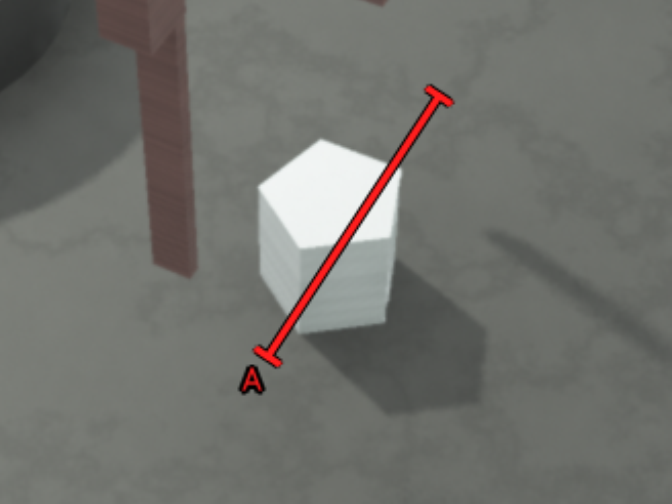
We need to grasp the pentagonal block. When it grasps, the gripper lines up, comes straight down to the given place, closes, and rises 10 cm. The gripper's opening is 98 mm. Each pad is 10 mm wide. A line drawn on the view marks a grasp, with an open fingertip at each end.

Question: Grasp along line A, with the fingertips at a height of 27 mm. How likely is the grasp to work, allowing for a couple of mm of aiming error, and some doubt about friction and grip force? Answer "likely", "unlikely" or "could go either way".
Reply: likely
